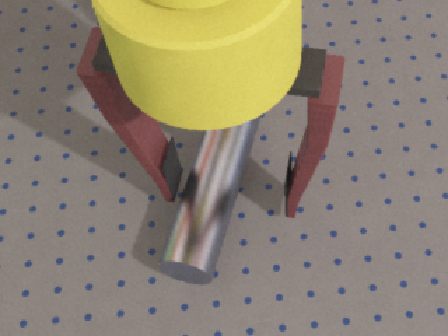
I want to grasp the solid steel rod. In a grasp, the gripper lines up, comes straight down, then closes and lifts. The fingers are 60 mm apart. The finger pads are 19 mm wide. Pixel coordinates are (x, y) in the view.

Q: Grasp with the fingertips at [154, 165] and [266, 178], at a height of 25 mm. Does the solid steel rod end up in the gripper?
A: No.
